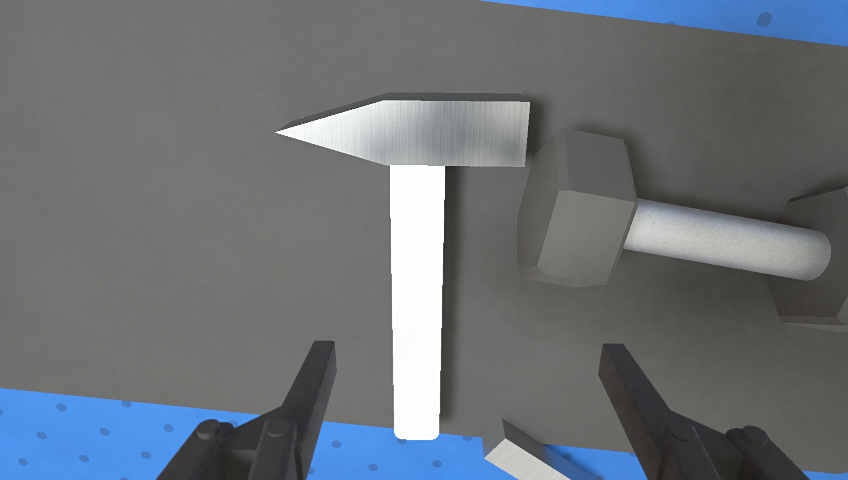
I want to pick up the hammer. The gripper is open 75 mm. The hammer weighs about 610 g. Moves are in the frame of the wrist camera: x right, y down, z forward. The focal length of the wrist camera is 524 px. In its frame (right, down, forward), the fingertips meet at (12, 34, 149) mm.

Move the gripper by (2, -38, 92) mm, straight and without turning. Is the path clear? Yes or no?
No

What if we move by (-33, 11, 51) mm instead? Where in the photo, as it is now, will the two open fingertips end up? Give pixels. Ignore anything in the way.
(271, 356) and (467, 358)

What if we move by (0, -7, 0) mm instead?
(334, 333) and (599, 336)

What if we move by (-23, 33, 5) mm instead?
(259, 466) and (515, 469)

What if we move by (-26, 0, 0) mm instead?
(243, 356) and (507, 359)

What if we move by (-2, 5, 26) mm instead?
(343, 353) and (567, 355)

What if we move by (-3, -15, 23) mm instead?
(338, 295) and (567, 297)

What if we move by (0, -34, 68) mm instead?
(363, 238) and (544, 239)

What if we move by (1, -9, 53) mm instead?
(360, 303) and (555, 304)
